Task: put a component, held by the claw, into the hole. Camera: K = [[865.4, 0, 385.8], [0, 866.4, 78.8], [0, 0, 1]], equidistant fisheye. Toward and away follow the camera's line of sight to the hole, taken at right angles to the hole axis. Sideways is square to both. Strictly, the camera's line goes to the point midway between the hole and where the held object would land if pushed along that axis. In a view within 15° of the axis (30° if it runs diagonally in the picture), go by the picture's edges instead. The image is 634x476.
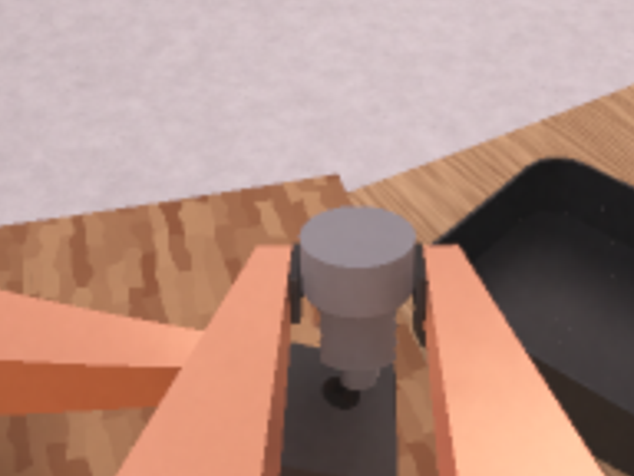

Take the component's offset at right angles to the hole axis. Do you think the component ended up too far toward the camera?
No

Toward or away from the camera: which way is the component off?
Away from the camera

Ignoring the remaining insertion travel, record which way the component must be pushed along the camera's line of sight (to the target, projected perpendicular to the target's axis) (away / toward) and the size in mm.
Toward, 5 mm

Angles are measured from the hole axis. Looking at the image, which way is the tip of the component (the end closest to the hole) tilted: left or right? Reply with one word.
right

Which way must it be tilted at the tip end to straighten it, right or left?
left

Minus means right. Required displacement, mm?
2 mm

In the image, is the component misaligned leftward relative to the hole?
No

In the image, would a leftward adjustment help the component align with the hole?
Yes

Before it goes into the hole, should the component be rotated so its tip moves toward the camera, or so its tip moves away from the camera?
It should be rotated so its tip moves away from the camera.
